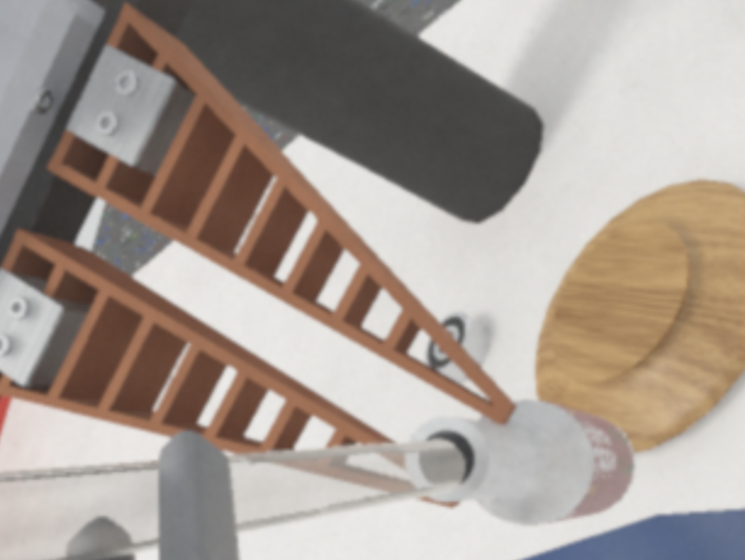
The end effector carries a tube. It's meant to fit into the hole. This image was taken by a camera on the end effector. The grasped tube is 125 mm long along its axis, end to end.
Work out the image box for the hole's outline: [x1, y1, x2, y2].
[418, 430, 474, 487]
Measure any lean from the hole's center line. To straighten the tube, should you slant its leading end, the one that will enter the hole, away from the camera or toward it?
away
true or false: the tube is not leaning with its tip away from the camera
true
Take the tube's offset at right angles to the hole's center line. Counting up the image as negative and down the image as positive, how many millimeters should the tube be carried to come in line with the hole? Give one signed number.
-1 mm
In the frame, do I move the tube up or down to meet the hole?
up
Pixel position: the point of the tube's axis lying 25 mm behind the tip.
[366, 476]
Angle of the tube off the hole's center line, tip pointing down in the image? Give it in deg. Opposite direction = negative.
-3
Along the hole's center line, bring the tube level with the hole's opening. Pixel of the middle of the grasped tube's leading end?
[453, 466]
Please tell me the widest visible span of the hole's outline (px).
58
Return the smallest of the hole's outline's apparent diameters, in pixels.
56
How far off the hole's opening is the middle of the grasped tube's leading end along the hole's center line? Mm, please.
7 mm
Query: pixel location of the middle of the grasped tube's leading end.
[439, 466]
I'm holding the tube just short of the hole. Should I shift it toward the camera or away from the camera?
I should shift it away from the camera.
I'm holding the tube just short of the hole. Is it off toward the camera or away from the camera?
It's off toward the camera.
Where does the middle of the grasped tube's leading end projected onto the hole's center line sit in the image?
[431, 458]
